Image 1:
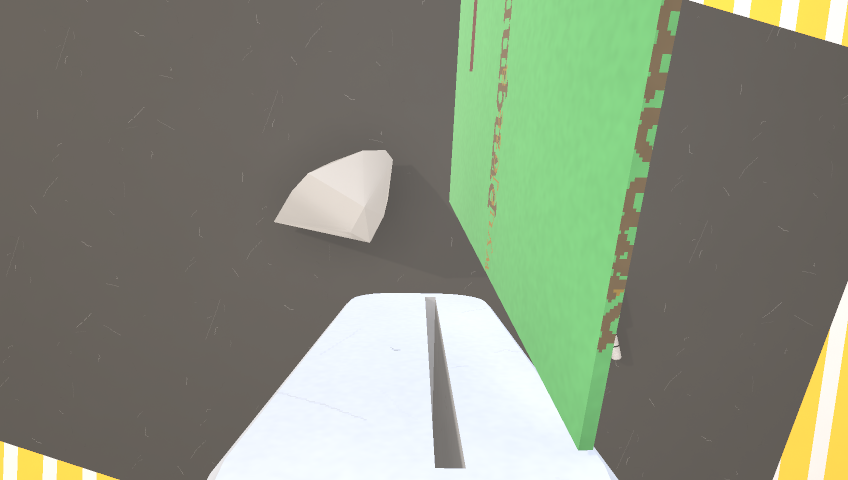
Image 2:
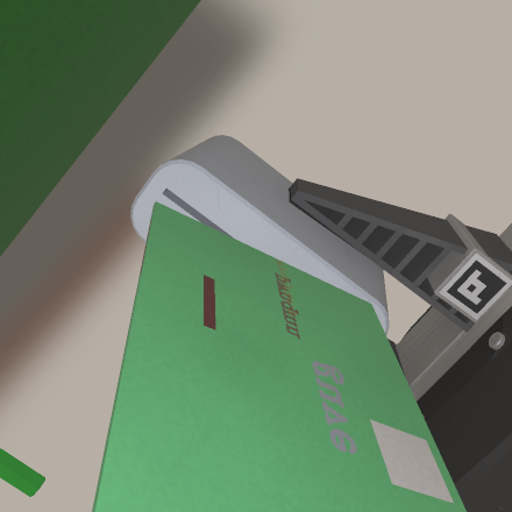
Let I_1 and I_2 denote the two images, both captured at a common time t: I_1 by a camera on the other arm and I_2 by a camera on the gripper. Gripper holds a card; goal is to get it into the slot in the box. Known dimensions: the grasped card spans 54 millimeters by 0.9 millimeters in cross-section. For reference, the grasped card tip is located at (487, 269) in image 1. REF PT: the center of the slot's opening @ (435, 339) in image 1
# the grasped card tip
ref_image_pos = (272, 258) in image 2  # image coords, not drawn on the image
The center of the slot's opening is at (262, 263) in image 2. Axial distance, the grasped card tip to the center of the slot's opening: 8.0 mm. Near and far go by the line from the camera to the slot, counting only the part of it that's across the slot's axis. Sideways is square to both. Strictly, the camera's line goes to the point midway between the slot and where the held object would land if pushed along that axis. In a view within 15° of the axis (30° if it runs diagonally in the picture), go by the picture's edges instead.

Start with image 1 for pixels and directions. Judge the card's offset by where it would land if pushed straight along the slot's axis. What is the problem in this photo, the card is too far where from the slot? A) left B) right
B

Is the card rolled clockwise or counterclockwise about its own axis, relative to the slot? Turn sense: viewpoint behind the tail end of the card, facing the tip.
Counterclockwise

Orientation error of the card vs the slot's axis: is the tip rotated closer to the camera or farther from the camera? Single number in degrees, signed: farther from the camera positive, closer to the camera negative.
+17

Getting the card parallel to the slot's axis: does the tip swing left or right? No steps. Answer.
Right

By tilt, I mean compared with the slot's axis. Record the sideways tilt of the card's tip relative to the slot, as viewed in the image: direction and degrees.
Left, 2°
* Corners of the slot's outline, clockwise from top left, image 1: (425, 297), (435, 297), (464, 462), (434, 462)
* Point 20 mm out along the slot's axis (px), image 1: (438, 159)
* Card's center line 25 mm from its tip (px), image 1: (509, 22)
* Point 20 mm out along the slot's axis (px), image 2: (246, 298)
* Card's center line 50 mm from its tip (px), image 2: (308, 432)
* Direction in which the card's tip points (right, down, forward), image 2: [-0.21, -0.45, 0.87]
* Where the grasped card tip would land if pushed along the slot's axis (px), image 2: (277, 246)
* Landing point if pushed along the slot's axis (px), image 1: (485, 340)

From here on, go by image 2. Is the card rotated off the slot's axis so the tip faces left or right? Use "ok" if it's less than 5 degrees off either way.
Left

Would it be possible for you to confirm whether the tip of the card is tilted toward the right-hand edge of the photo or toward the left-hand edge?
It is tilted toward the left-hand edge.
